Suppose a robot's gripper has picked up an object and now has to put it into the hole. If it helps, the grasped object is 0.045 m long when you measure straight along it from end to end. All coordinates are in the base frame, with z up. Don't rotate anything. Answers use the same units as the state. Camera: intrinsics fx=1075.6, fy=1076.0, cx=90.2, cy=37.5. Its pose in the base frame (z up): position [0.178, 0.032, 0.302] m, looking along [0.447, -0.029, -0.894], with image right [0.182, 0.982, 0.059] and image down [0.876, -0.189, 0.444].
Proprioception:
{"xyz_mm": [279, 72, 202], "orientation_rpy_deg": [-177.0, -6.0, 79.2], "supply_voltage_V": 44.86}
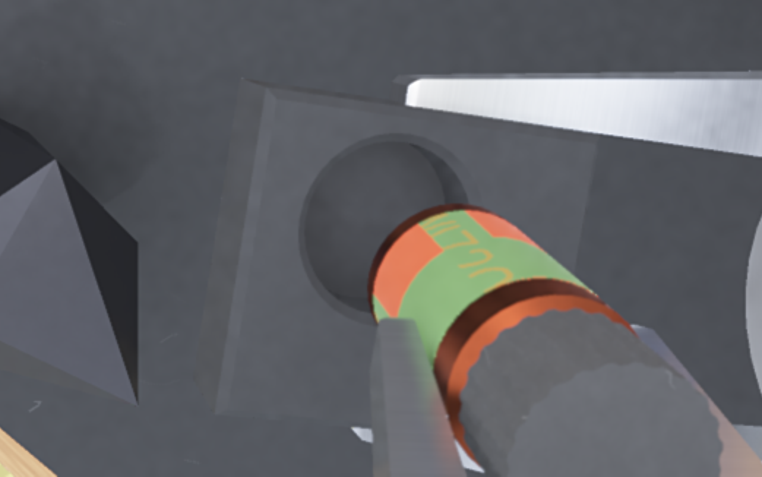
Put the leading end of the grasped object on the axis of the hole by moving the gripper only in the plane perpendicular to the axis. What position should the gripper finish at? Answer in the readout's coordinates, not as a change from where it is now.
[277, 72, 201]
